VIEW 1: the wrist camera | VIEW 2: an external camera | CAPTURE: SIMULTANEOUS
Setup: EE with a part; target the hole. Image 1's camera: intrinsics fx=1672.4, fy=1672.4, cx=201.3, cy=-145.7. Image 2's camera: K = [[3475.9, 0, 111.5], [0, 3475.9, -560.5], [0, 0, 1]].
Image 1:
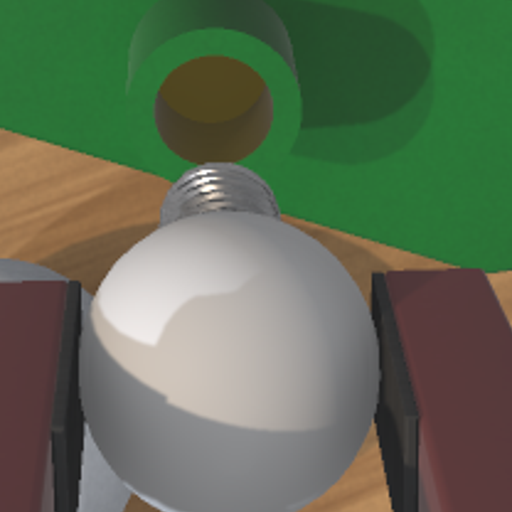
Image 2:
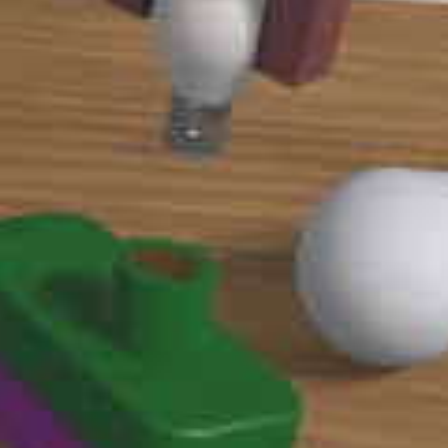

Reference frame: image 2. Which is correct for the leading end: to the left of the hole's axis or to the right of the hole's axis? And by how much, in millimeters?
Right, 0.4 mm
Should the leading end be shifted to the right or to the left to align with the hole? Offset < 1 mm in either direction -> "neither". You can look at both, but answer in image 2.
neither
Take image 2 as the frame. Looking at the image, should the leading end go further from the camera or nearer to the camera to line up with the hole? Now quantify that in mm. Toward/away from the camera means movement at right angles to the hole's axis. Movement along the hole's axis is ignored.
Nearer, 0.6 mm
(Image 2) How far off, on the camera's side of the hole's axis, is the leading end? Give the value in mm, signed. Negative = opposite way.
-0.6
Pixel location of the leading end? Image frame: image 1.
(219, 215)
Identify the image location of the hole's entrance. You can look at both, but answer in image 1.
(213, 111)
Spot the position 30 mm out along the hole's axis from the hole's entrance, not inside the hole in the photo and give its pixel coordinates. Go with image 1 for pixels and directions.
(221, 239)
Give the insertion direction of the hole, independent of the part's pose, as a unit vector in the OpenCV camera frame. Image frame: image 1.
[-0.02, -0.25, 0.97]
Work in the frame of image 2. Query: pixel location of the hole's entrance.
(166, 262)
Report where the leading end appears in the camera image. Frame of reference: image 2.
(191, 148)
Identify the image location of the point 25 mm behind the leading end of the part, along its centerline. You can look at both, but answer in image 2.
(216, 25)
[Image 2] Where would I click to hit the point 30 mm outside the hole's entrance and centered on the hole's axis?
(196, 117)
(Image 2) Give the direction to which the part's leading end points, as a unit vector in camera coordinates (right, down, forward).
[-0.18, 0.96, 0.23]
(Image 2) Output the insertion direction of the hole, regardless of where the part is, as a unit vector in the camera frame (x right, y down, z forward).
[-0.18, 0.96, 0.23]
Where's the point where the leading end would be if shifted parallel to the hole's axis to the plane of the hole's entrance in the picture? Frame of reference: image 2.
(168, 261)
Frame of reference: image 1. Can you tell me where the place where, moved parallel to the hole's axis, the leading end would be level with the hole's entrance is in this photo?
(213, 117)
